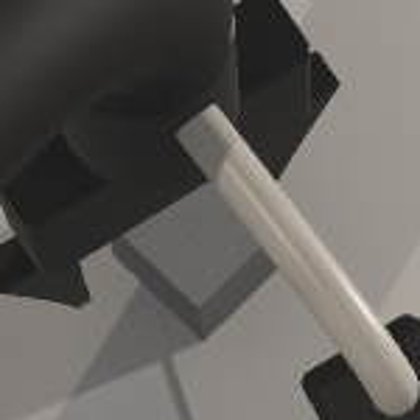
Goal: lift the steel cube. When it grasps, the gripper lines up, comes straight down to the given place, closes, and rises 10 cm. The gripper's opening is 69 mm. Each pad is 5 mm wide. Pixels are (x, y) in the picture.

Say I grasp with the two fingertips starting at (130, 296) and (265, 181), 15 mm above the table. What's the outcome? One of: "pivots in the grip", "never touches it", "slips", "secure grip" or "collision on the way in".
secure grip
